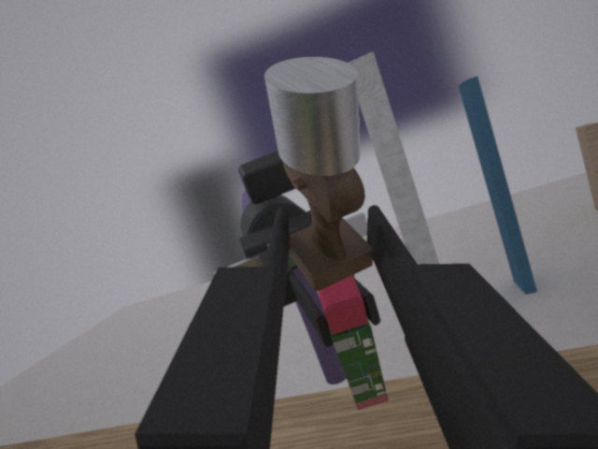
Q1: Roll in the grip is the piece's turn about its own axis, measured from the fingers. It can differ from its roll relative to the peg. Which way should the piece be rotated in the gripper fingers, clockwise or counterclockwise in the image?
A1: Clockwise
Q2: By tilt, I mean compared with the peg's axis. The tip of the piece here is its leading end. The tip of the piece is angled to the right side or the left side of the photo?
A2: It is angled to the left side.
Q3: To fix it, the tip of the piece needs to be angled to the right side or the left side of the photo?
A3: It needs to be angled to the right side.
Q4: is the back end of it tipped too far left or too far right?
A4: right
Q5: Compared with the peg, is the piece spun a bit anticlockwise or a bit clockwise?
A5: anticlockwise
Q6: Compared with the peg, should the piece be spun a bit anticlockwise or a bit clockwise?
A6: clockwise
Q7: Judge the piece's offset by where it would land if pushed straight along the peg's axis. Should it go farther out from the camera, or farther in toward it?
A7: Farther out from the camera, 6 mm.
